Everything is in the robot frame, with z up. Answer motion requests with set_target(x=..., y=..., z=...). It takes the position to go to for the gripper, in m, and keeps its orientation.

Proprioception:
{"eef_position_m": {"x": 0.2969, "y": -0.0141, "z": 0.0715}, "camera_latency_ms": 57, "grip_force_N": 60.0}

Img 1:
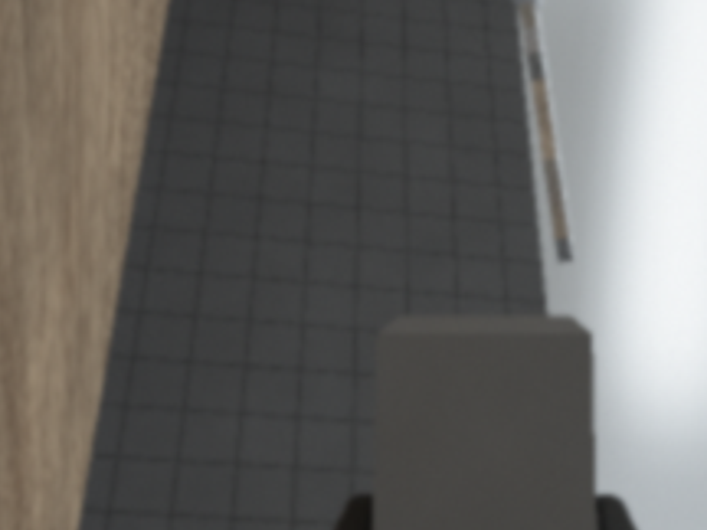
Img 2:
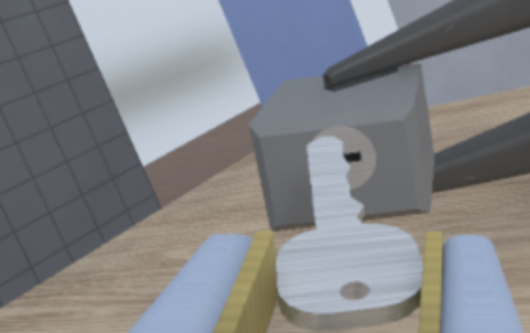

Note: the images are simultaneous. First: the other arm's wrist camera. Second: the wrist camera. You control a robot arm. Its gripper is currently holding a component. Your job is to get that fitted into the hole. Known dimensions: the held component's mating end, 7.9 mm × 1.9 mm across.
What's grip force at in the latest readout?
60.0 N

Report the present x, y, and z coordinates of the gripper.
{"x": 0.2969, "y": -0.0141, "z": 0.0715}
